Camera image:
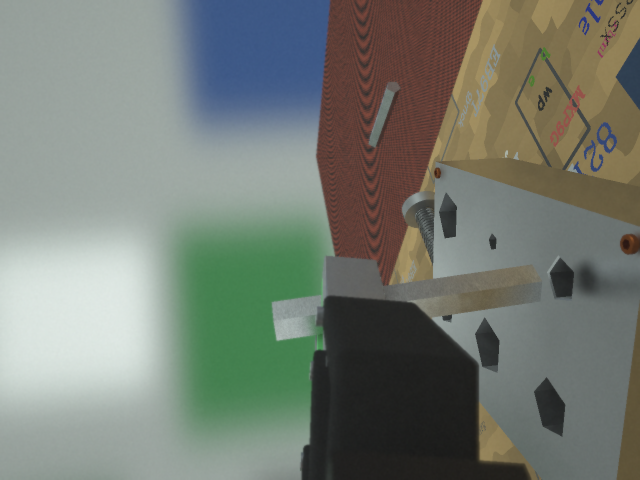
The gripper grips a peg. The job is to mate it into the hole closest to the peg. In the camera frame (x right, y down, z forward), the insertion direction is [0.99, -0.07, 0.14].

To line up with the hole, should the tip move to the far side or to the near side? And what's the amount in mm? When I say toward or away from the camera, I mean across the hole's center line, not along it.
0.6 mm to the near side
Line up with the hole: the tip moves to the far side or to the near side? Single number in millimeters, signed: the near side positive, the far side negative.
0.6
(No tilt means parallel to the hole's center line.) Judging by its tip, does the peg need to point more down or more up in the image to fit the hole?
down
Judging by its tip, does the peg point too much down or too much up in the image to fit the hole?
up
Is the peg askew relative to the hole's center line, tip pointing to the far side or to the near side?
near side
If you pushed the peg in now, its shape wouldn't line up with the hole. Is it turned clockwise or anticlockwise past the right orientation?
It's turned clockwise past it.
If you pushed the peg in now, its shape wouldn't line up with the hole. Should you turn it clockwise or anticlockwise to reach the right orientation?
Turn it anticlockwise.
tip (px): [533, 283]
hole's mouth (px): [560, 279]
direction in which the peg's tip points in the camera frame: [0.99, -0.14, 0.06]
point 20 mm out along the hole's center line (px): [506, 284]
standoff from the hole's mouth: 9.7 mm
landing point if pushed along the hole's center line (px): [559, 281]
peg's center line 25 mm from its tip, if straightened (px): [464, 289]
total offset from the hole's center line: 0.7 mm
